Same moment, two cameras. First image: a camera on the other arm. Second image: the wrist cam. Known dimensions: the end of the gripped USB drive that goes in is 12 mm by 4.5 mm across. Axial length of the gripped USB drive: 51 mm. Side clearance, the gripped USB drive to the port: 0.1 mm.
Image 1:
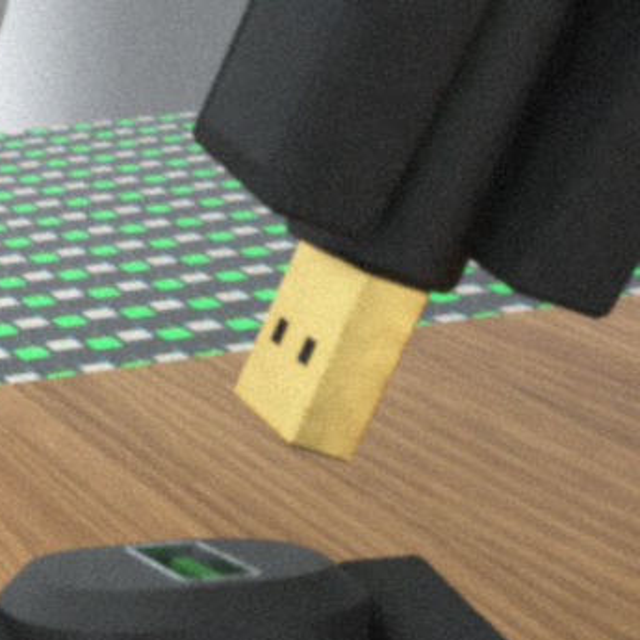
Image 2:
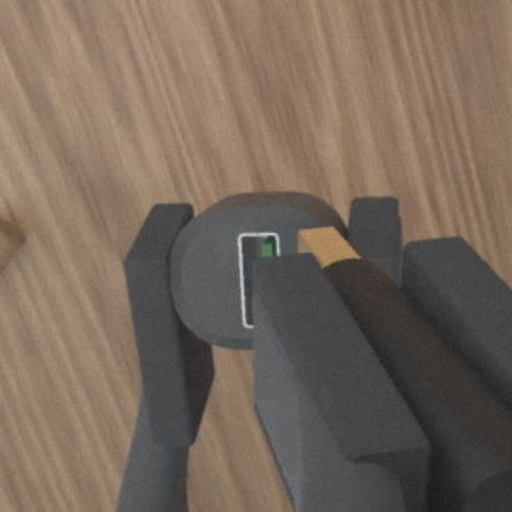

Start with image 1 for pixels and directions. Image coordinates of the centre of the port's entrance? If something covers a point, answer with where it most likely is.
(188, 560)
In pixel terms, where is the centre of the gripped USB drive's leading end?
(288, 427)
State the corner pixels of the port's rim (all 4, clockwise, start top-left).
(127, 547), (192, 542), (257, 574), (184, 580)
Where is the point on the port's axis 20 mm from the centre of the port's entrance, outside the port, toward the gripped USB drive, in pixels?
(178, 261)
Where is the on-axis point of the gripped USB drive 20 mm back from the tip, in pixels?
(417, 145)
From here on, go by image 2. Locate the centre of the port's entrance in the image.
(260, 280)
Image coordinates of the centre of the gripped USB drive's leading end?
(316, 273)
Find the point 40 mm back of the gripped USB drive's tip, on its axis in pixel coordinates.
(452, 457)
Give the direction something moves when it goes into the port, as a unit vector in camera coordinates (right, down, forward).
[0.31, -0.11, 0.94]
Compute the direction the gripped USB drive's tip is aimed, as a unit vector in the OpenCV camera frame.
[-0.07, -0.31, 0.95]
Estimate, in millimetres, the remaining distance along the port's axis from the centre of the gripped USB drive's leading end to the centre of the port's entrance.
8.1 mm
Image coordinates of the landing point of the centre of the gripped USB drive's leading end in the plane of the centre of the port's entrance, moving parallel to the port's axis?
(322, 260)
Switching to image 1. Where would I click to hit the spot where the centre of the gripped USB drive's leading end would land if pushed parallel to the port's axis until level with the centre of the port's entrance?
(291, 543)
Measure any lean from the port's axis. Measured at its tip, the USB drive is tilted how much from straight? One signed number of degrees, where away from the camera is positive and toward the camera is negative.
+5°
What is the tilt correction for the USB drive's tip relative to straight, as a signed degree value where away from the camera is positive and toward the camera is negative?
-5°
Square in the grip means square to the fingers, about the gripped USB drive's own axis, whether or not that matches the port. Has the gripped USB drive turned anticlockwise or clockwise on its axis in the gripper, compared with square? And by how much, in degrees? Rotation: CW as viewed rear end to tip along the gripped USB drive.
0°
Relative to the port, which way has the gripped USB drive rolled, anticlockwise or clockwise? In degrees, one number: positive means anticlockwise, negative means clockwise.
-1
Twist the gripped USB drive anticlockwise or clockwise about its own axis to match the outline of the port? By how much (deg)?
anticlockwise, 1°
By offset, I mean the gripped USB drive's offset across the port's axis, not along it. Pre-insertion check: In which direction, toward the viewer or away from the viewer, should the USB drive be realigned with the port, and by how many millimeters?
Toward the viewer, 5.3 mm
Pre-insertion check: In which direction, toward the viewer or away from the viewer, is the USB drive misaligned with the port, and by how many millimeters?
Away from the viewer, 5.3 mm
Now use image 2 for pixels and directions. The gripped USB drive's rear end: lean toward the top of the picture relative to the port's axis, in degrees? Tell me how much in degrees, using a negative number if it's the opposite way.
-11
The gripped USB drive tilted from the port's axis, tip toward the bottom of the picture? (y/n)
no
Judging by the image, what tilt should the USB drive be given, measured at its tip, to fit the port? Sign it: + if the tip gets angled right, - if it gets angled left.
22°
